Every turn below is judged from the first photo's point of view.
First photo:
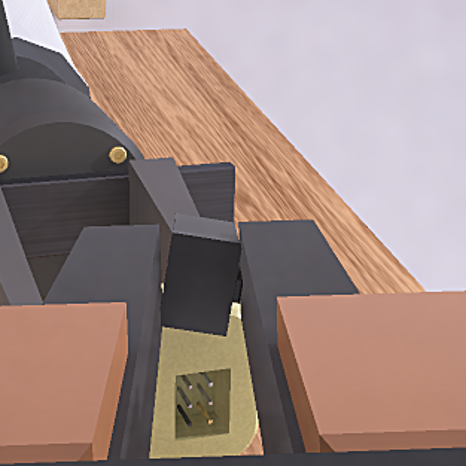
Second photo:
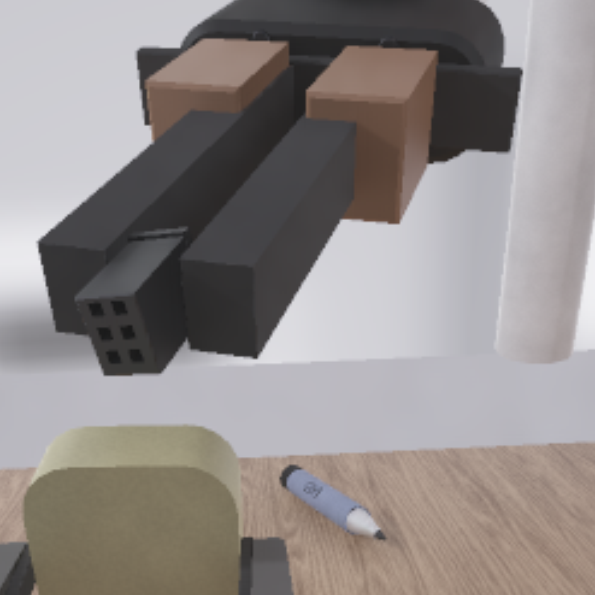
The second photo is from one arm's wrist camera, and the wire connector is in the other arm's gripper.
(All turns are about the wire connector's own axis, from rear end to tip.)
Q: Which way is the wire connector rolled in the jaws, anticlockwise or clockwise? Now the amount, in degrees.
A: 11 deg clockwise

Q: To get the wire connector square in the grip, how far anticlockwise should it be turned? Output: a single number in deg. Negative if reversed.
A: +11
